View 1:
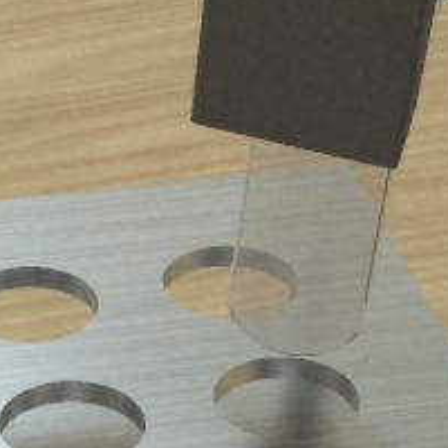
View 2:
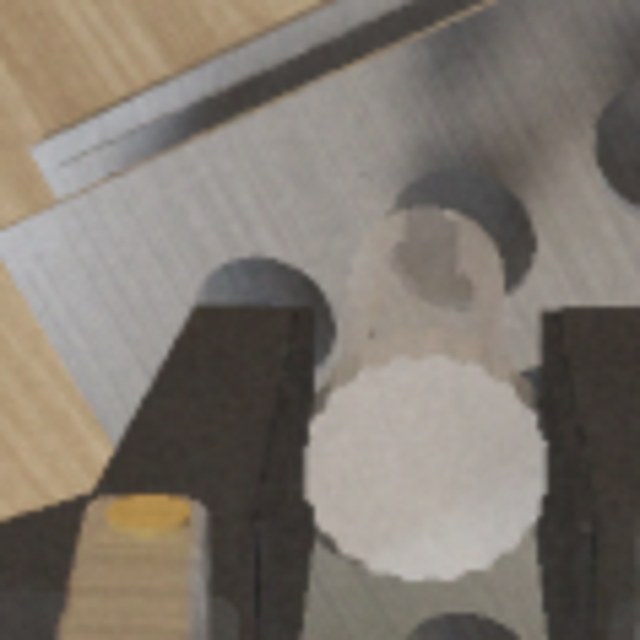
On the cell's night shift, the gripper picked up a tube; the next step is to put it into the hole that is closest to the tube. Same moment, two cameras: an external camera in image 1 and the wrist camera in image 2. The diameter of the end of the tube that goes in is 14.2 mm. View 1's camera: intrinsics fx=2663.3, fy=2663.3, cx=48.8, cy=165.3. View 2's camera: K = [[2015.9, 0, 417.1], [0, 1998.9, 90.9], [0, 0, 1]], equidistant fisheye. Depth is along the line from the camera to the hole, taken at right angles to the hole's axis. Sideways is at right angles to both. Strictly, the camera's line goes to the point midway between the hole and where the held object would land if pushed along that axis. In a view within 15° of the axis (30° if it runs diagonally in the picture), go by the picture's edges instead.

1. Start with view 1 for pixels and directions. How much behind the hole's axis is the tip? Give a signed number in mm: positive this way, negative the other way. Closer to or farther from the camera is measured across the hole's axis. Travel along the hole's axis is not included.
1.6

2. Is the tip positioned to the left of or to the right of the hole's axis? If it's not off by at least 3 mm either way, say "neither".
neither

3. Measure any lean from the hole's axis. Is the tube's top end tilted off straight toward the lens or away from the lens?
Toward the lens, 10 degrees.

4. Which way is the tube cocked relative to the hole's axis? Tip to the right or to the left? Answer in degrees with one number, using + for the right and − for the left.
-4

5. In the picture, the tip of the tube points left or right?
left
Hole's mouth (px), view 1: (286, 398)
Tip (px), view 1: (295, 312)
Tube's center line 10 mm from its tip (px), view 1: (307, 240)
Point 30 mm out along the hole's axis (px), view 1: (300, 146)
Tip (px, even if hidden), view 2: (427, 276)
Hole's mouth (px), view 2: (459, 241)
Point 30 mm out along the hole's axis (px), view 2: (407, 372)
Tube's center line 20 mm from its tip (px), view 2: (426, 345)
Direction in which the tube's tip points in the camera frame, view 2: [0.01, -0.20, 0.98]
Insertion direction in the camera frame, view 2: [0.17, -0.30, 0.94]
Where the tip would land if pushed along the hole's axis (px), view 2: (443, 239)
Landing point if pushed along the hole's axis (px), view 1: (291, 389)
